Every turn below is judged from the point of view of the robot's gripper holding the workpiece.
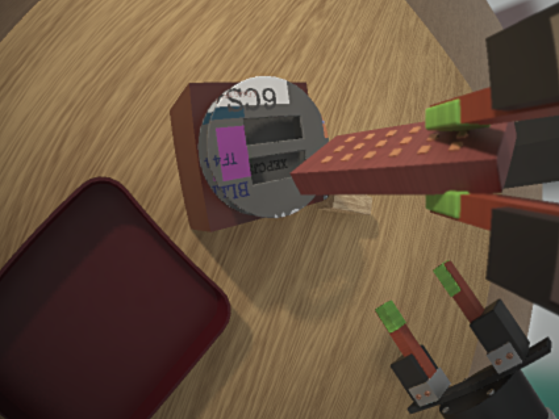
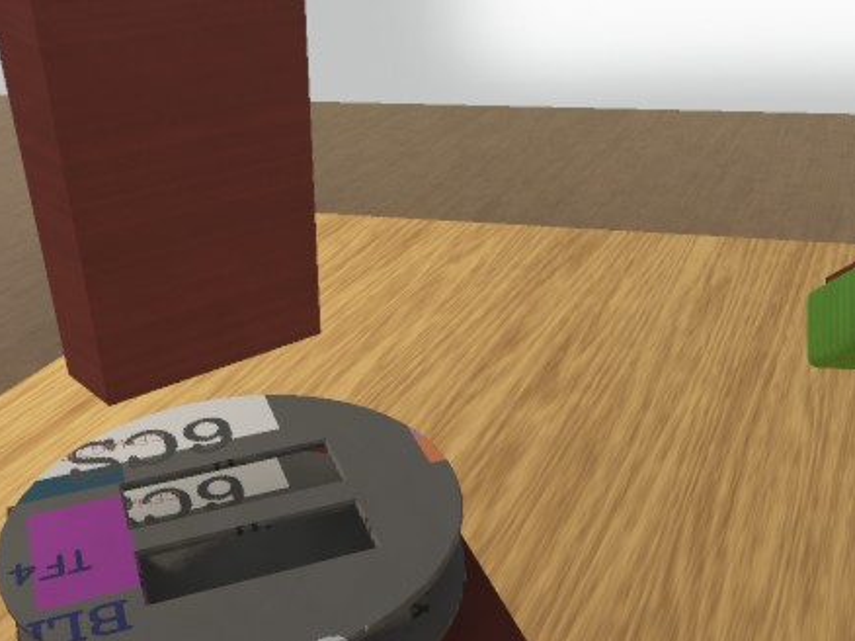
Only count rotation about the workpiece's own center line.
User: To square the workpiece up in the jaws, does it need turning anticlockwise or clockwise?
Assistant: Clockwise
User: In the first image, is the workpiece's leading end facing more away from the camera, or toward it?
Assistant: Away
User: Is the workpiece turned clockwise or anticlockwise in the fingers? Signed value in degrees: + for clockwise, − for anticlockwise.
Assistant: -30
